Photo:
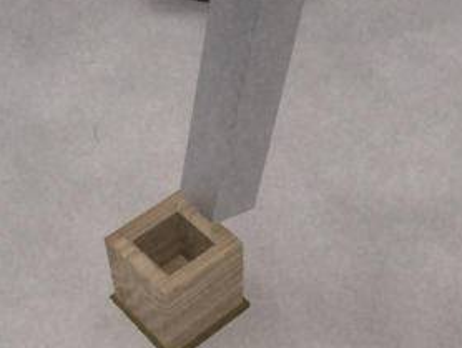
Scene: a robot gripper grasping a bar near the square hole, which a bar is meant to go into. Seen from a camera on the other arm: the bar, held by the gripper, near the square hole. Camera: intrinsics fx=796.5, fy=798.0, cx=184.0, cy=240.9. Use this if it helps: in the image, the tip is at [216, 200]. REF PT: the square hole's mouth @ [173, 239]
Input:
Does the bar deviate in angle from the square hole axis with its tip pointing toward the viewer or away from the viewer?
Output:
toward
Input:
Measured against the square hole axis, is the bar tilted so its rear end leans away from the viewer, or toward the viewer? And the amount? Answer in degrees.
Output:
9° away
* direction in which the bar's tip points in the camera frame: [-0.13, 0.75, 0.65]
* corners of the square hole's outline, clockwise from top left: [130, 238], [177, 207], [215, 240], [169, 273]
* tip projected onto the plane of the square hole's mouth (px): [217, 209]
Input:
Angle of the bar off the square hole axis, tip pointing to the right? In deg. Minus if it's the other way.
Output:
-11
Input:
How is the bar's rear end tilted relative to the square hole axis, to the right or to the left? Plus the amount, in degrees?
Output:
11° right
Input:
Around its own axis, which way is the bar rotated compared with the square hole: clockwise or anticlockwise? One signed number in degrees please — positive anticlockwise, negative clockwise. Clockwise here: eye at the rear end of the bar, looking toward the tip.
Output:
-3
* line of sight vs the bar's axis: 53°
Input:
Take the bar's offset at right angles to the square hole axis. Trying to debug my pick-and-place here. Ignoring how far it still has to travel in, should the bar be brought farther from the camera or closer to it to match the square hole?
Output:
Closer
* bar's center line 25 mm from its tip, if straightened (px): [215, 129]
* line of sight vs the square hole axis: 40°
